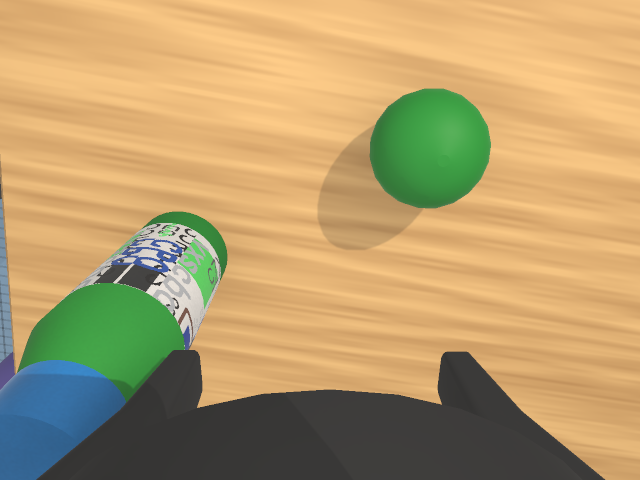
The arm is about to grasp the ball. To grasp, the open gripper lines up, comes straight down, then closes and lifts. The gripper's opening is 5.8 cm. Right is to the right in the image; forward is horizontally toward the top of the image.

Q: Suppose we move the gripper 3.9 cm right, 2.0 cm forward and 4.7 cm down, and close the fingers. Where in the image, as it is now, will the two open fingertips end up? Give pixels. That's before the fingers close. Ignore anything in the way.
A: (348, 228) and (525, 229)

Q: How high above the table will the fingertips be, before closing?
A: 3.9 cm

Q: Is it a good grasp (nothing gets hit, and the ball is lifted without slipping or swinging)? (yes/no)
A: no
